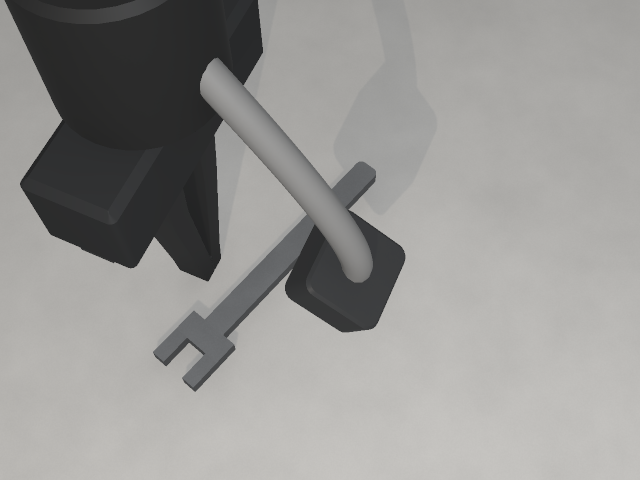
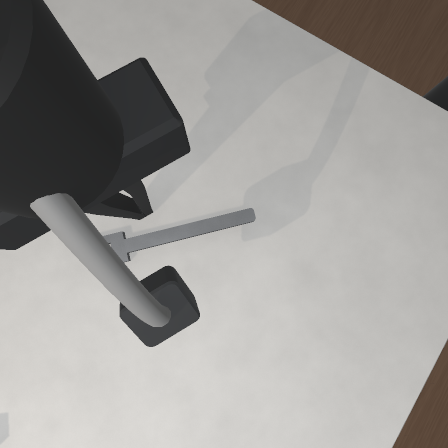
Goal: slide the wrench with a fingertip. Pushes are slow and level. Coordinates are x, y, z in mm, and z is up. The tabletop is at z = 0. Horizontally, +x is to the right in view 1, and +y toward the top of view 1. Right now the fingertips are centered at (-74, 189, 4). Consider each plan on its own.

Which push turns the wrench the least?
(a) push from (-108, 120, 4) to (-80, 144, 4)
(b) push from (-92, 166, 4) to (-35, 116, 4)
(a)

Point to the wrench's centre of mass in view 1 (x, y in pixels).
(267, 274)

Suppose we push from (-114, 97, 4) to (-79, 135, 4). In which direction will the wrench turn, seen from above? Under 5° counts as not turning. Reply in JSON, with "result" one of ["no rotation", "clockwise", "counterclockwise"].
{"result": "no rotation"}

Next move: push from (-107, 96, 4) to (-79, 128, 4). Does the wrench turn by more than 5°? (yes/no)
no
